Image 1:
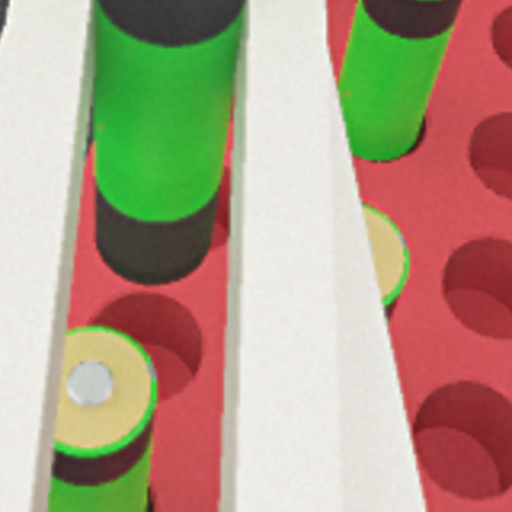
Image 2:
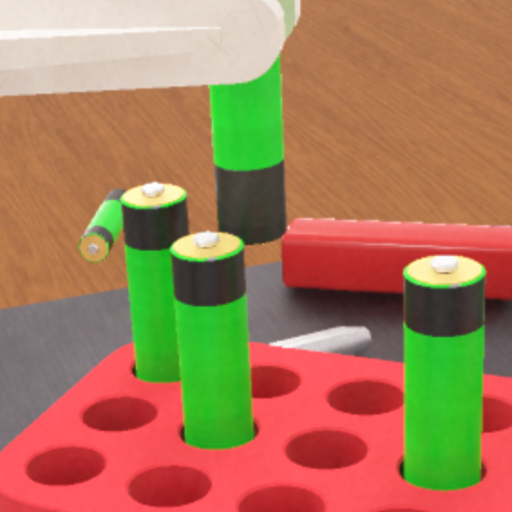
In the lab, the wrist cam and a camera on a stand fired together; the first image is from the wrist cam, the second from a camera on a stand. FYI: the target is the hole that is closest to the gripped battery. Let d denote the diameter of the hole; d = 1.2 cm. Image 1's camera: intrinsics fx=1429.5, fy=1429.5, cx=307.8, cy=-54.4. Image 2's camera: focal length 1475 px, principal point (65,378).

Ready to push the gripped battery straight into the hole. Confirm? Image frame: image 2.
Yes. It's lined up and straight, so slide it straight in.
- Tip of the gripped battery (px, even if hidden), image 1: (153,233)
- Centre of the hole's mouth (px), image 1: (145,344)
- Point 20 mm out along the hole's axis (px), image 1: (152,255)
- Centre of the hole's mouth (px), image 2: (263,380)
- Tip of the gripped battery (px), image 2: (252,233)
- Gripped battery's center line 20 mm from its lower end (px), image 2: (246,107)
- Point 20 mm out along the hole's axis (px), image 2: (257,266)
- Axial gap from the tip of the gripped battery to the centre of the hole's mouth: 25.4 mm
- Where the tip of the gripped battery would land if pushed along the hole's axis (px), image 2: (260,380)
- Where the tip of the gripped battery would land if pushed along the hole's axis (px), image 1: (144,349)
